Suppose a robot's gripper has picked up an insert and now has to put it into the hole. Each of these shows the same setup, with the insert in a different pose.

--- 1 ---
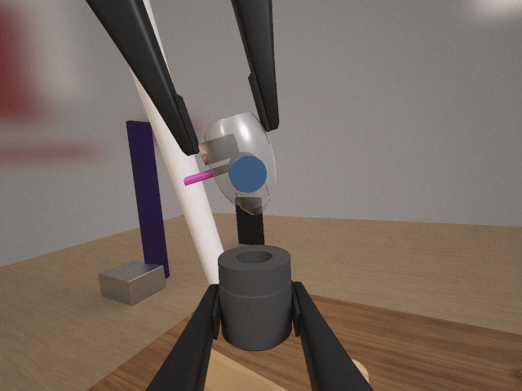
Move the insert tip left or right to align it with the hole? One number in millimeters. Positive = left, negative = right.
1.6

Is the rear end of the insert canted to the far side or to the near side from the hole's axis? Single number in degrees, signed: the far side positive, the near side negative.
-10

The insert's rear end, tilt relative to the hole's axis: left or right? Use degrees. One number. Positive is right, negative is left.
-15

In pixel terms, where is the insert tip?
[257, 211]

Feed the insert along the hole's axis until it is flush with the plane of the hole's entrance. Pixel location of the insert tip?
[259, 251]

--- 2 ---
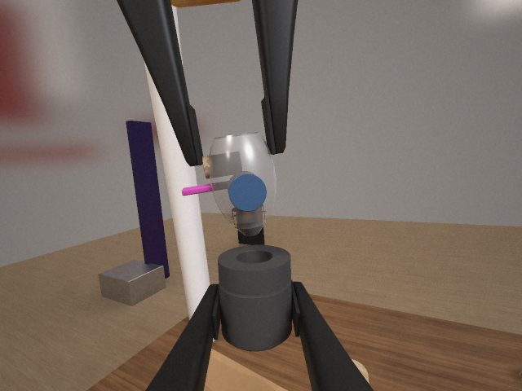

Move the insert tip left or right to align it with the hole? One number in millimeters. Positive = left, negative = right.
-0.6

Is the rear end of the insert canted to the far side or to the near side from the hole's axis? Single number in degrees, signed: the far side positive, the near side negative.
-3

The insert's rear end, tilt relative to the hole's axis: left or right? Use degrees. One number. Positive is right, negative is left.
-6

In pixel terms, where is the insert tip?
[251, 233]

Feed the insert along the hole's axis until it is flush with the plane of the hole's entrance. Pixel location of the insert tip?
[252, 254]

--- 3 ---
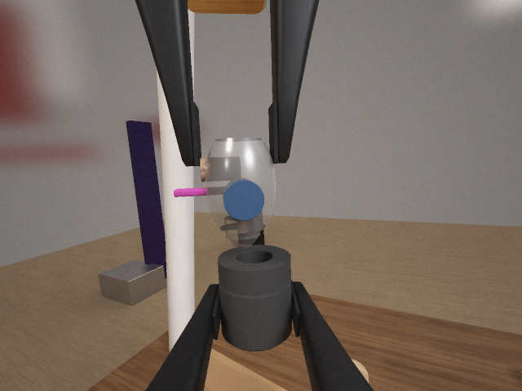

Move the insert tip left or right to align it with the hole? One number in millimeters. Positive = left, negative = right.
-3.1

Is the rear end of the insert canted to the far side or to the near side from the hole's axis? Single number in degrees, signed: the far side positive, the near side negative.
0

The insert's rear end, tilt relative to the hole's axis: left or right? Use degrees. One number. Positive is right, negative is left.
0

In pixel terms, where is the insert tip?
[243, 245]

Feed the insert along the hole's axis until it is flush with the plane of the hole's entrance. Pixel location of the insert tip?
[244, 262]

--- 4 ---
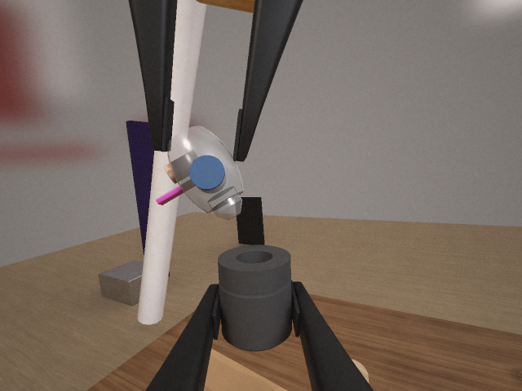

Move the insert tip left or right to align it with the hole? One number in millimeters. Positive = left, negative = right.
-5.6

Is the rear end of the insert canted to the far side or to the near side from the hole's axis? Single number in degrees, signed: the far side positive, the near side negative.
13

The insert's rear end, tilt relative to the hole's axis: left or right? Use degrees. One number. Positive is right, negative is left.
-29

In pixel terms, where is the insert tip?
[234, 216]

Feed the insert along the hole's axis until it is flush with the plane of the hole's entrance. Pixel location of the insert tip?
[236, 251]
